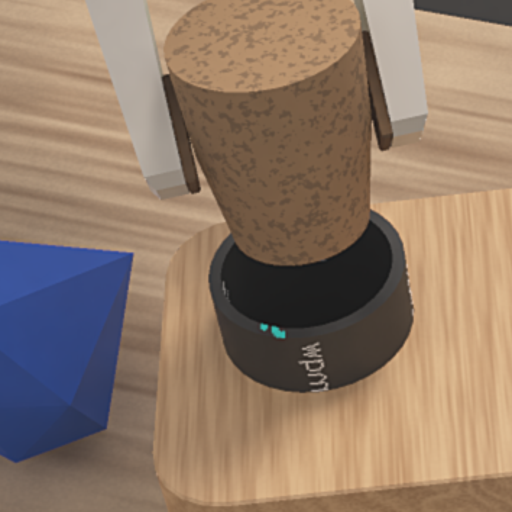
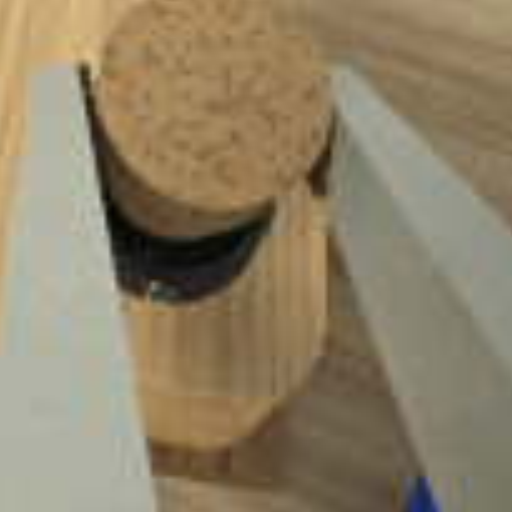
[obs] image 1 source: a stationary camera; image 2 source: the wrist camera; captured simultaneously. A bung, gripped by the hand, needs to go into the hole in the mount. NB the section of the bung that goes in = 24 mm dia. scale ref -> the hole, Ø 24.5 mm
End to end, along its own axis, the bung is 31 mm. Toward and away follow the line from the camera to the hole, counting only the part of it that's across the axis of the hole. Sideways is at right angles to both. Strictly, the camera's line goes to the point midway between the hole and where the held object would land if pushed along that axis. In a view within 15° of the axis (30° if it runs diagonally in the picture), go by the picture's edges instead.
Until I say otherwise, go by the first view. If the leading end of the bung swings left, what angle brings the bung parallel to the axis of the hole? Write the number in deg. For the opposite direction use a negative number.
0
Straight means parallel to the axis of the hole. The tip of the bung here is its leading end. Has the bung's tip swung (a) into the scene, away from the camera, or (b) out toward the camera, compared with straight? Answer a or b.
b
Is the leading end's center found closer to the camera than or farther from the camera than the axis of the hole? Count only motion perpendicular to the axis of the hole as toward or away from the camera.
Farther
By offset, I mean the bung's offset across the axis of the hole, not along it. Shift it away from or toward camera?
Toward
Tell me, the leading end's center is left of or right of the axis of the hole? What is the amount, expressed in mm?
Right, 1 mm
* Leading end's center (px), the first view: (301, 220)
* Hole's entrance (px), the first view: (306, 265)
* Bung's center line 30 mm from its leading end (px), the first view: (262, 37)
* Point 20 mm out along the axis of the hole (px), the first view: (284, 158)
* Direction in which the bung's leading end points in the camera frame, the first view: [0.12, 0.76, 0.64]
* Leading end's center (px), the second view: (176, 162)
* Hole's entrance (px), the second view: (173, 175)
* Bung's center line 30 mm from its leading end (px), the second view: (212, 90)
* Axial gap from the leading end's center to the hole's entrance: 8 mm
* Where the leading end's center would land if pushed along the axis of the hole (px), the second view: (169, 181)
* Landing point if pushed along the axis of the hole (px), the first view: (309, 260)
